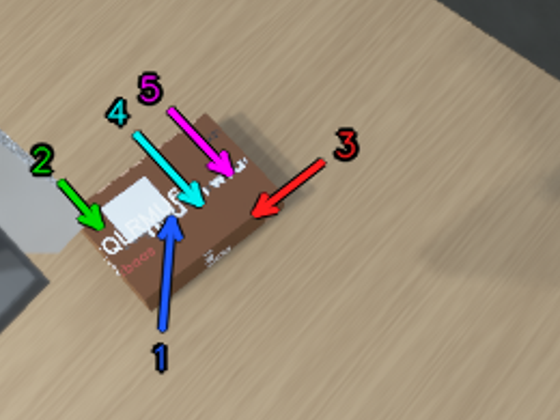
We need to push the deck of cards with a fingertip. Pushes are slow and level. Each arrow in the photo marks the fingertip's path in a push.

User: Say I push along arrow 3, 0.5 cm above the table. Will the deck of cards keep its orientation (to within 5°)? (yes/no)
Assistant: no

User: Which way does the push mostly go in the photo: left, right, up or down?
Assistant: left

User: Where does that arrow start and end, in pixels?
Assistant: From (321, 162) to (256, 213)
